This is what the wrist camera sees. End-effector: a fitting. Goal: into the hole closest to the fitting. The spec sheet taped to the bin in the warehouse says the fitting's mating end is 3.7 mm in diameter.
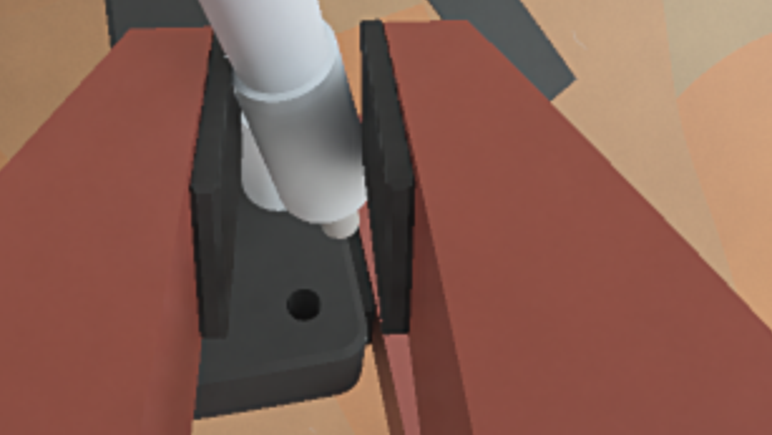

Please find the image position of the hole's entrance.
(304, 304)
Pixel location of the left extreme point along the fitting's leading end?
(324, 225)
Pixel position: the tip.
(341, 223)
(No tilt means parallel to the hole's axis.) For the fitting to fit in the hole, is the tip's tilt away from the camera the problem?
No
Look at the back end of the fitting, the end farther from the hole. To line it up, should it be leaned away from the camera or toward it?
Toward it
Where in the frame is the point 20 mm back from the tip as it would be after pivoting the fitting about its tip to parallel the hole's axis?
(346, 122)
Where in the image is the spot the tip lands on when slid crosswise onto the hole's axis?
(302, 220)
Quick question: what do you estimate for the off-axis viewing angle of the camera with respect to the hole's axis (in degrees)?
20.4
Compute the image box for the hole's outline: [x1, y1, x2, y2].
[286, 288, 321, 321]
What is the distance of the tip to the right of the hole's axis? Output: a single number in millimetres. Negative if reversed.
3.8
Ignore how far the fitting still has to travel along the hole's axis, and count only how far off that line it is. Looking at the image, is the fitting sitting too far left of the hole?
No
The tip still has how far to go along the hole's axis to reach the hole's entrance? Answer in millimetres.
23.7 mm
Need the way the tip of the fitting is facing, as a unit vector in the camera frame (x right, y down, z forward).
[0.27, 0.63, 0.73]
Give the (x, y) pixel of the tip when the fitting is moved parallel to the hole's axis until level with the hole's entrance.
(336, 307)
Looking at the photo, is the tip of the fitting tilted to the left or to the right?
To the right.
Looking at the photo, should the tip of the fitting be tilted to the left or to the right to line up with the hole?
To the left.
